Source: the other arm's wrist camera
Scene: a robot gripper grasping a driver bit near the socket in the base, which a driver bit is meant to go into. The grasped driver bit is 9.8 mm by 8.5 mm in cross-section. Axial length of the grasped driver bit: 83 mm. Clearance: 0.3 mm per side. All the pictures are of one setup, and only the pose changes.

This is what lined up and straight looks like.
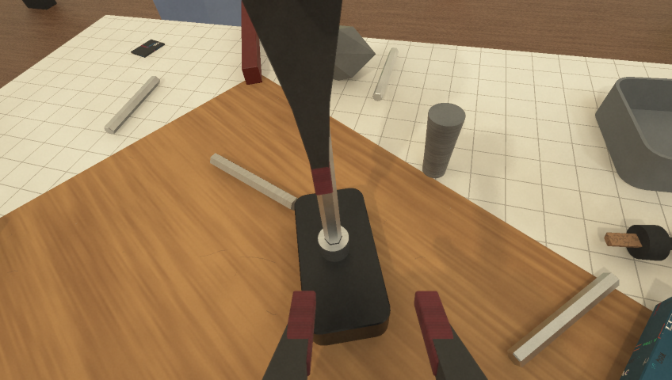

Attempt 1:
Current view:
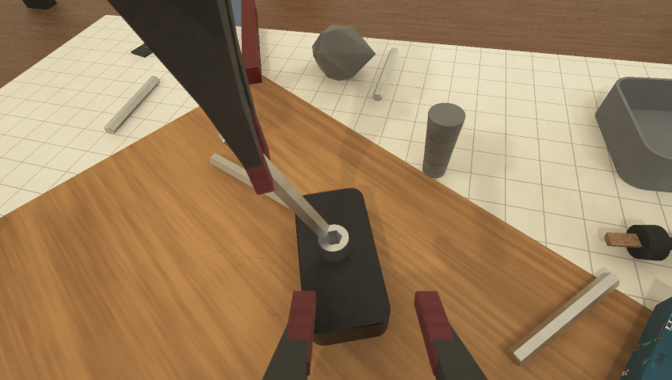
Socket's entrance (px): (333,237)

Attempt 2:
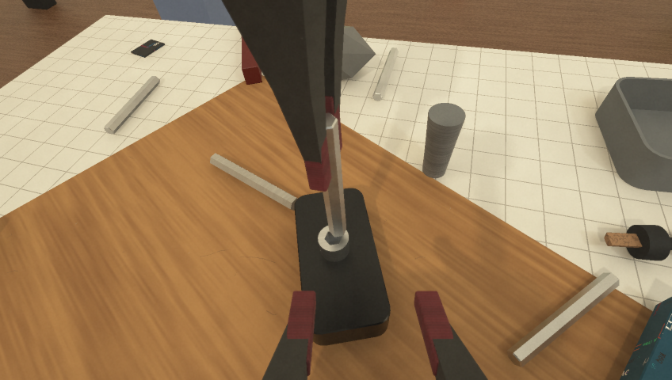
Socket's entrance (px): (333,237)

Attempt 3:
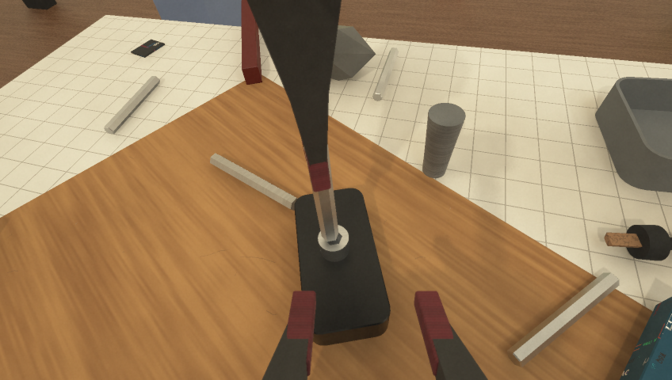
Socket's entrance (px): (333,237)

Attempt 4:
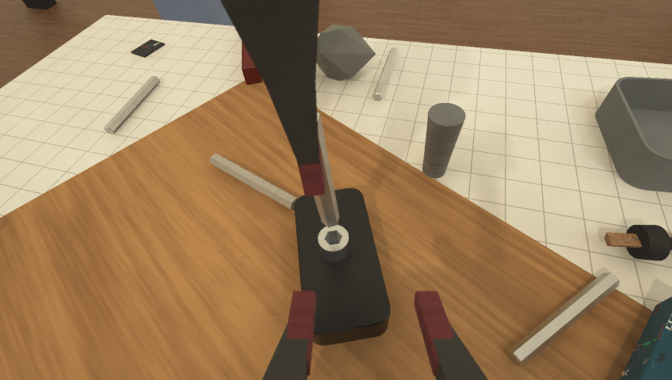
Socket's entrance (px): (333,237)

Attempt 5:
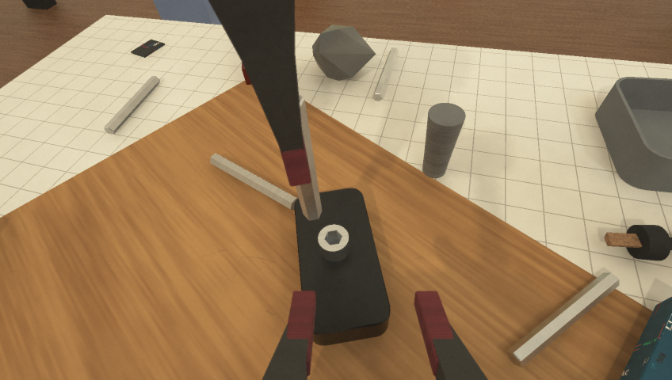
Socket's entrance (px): (333,237)

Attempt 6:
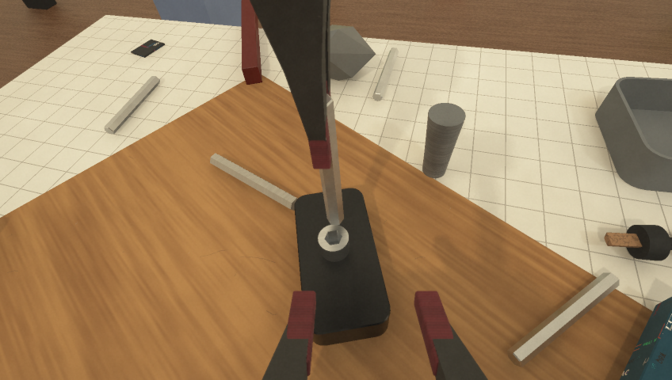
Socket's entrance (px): (333,237)

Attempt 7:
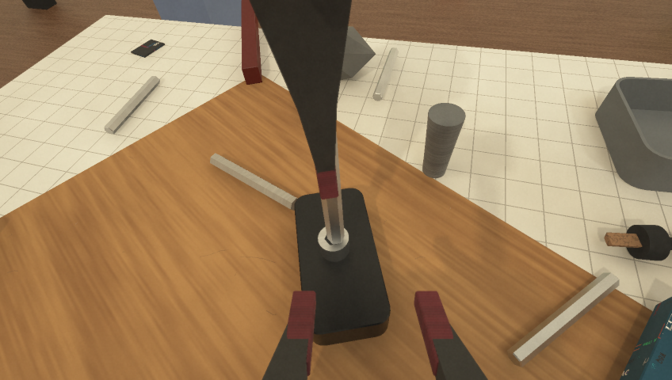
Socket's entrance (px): (333,237)
